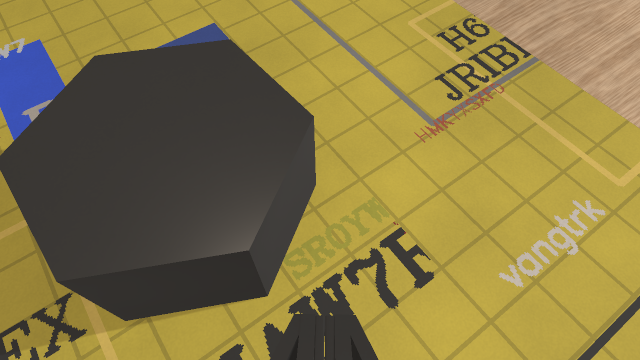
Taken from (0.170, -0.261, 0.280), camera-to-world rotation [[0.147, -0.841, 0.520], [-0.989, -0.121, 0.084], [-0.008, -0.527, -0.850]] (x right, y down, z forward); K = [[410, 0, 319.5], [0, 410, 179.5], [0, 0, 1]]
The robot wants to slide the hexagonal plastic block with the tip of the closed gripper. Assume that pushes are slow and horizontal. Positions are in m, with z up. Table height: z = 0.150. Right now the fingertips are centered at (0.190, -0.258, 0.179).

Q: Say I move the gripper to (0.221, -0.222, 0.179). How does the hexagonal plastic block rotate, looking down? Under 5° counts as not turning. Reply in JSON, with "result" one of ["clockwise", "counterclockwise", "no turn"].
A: {"result": "no turn"}

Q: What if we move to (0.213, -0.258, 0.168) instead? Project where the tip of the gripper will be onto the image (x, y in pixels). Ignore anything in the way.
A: (335, 258)
